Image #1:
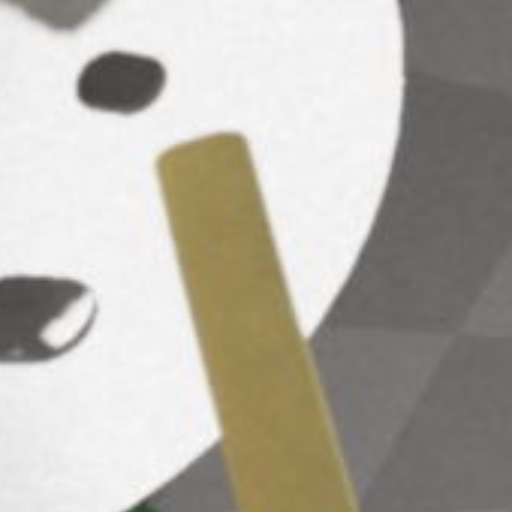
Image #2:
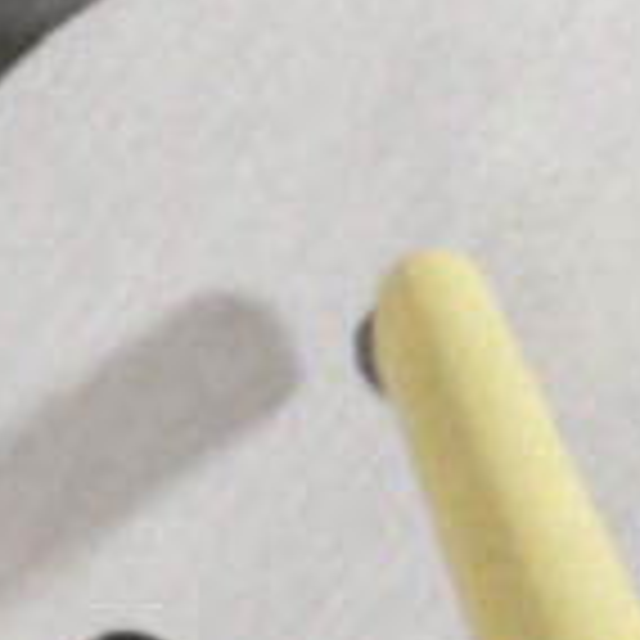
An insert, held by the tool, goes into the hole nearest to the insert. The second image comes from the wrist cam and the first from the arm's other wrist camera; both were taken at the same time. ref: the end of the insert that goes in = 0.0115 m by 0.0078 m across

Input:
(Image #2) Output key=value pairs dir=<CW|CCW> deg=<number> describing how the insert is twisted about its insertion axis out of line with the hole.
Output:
dir=CCW deg=41

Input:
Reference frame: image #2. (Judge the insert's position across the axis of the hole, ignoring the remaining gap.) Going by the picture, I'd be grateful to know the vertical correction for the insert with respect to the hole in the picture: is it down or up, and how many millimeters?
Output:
Down, 3.4 mm

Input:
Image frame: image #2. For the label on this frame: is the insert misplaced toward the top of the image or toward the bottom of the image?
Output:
Top

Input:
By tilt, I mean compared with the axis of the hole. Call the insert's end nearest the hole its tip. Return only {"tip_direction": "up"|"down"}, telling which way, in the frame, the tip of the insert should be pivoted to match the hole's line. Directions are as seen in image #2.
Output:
{"tip_direction": "down"}

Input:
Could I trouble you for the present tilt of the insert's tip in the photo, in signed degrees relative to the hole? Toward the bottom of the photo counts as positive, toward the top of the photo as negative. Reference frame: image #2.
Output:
-15°

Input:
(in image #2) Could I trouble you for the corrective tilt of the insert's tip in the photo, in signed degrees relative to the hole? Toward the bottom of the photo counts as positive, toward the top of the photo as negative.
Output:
+15°

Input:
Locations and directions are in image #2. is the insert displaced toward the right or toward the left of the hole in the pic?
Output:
toward the right

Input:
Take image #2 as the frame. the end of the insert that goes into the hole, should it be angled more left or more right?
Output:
right

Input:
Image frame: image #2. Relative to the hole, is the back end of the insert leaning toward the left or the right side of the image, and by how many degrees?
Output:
Toward the right side, 16 degrees
